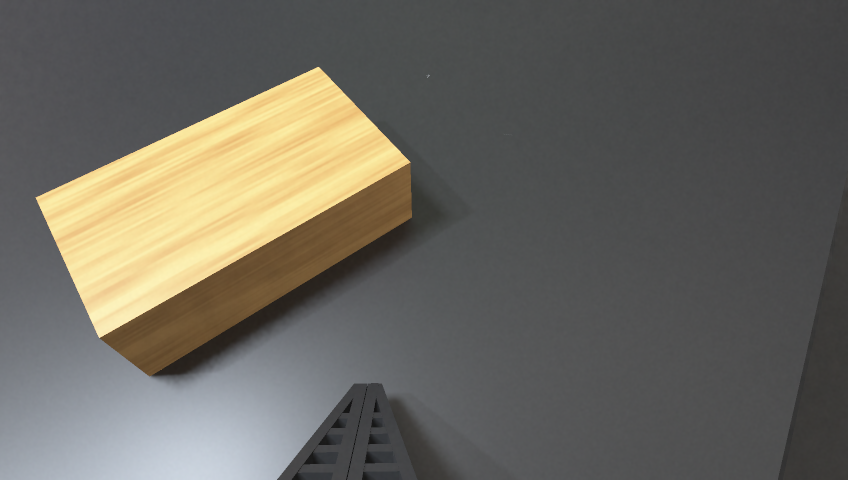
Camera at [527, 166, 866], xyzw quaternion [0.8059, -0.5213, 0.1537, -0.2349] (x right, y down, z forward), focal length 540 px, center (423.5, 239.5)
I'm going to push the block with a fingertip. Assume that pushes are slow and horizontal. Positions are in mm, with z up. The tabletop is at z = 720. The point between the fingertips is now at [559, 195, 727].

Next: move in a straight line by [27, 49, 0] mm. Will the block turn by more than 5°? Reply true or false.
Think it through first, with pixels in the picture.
The push goes from [368, 395] to [263, 248].
In the picture, it goes mostly up.
The center of mass is at [241, 208]. Projected to the push's height, it's at [247, 220].
The push's line passes through the center of mass.
Pushing up, through the center of mass, slides it with almost no turn.
Answer: false
